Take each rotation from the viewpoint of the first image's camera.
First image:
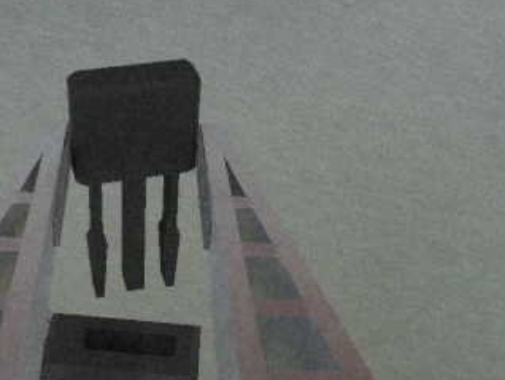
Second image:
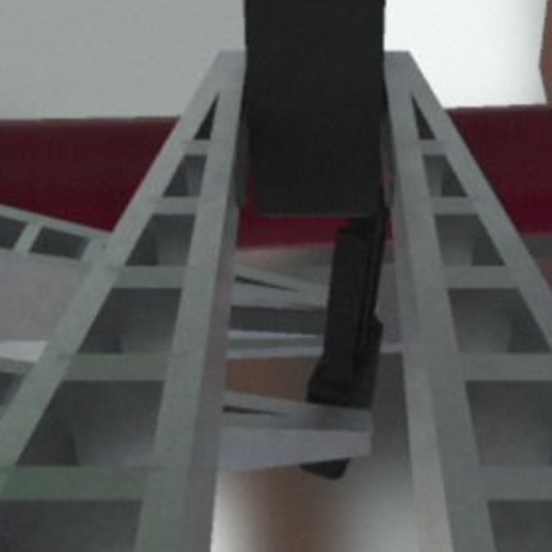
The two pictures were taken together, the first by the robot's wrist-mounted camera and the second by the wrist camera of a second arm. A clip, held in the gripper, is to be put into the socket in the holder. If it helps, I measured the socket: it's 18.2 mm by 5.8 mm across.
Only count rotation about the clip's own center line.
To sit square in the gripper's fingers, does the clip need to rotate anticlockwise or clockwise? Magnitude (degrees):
13° clockwise
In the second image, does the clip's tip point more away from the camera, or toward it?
toward
